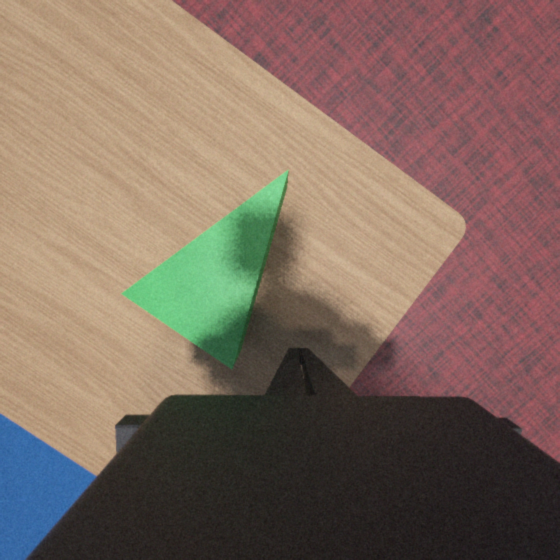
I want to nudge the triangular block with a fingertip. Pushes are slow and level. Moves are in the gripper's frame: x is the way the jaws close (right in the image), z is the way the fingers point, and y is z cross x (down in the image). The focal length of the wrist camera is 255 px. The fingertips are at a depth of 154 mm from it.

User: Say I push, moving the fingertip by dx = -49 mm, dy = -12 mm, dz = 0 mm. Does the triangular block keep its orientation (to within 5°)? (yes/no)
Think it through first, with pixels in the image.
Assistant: The push goes from (298, 350) to (216, 330).
In the image, it goes mostly left.
The center of mass is at (220, 277).
The push's line passes below the center of mass.
Pushing left, below the center of mass, turns it clockwise.
Answer: no
